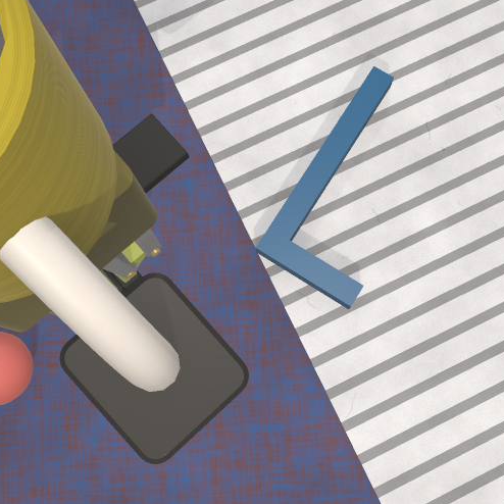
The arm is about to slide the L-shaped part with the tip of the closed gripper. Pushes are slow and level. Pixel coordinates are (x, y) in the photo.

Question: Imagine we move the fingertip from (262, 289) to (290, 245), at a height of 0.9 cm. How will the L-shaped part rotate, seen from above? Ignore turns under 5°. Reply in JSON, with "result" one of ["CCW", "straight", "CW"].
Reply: {"result": "straight"}
